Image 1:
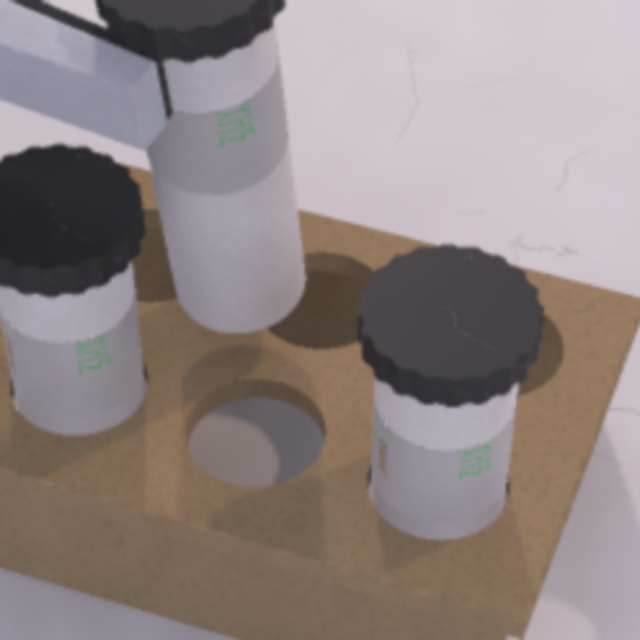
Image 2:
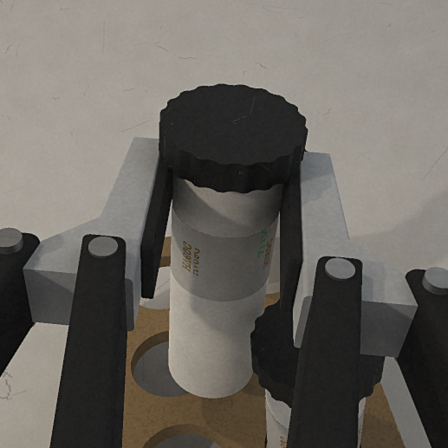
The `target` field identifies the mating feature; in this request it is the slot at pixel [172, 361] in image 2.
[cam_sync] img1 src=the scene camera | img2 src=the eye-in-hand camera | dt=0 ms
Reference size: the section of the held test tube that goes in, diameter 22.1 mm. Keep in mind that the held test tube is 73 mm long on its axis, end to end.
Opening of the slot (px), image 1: [321, 299]
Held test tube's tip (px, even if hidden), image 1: [241, 283]
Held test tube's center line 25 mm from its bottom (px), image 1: [225, 187]
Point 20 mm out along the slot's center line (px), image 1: [321, 216]
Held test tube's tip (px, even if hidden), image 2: [210, 364]
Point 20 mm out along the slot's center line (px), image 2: [163, 314]
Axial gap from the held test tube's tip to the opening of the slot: 10.2 mm
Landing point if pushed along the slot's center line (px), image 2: [213, 387]
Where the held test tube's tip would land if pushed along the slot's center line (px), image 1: [243, 325]

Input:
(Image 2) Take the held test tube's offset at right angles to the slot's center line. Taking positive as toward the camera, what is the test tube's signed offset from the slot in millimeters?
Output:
+11.0 mm

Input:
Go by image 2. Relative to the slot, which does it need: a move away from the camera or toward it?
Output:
away

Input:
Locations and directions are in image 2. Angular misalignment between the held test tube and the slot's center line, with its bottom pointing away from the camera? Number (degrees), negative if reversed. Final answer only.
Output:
+1.4

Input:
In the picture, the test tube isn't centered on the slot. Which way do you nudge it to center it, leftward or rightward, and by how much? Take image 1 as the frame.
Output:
Rightward, 13.8 mm

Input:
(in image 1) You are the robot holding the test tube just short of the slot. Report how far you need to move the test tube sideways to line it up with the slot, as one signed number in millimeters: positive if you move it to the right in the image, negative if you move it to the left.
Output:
+13.8 mm
